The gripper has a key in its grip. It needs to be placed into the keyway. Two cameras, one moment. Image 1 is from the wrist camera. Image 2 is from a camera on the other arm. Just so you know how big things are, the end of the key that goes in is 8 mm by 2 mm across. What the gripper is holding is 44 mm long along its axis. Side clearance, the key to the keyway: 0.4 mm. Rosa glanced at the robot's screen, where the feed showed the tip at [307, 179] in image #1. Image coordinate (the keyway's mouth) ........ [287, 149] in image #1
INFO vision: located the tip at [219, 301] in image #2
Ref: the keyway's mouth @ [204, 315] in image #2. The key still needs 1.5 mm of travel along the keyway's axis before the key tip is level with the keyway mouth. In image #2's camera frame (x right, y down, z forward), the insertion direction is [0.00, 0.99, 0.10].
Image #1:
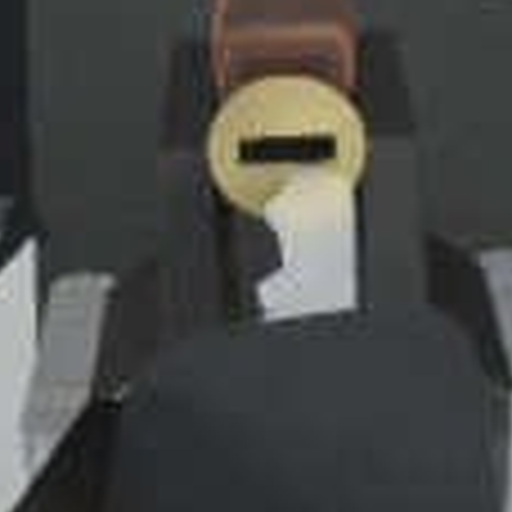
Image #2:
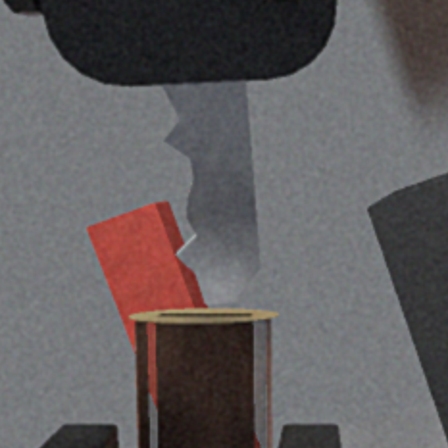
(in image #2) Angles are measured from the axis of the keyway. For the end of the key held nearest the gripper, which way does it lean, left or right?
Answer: left
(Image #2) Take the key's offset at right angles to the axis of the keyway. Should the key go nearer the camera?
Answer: No
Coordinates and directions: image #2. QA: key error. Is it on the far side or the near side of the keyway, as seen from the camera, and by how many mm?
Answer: Near side, 3 mm
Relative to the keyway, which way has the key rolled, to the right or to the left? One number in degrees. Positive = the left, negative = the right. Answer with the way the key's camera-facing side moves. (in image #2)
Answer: -9
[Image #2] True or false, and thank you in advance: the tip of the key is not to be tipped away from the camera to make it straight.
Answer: True
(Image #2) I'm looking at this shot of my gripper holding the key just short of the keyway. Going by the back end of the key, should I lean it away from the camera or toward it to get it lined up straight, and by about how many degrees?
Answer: Away from the camera, 7°
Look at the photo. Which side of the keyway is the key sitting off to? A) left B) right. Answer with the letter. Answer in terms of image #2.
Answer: B
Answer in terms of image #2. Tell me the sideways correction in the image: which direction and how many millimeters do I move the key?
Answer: Left, 1 mm
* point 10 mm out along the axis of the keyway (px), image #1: [288, 202]
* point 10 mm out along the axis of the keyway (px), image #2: [203, 208]
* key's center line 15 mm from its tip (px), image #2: [204, 136]
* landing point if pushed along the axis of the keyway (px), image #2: [219, 317]
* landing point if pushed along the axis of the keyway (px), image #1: [307, 171]
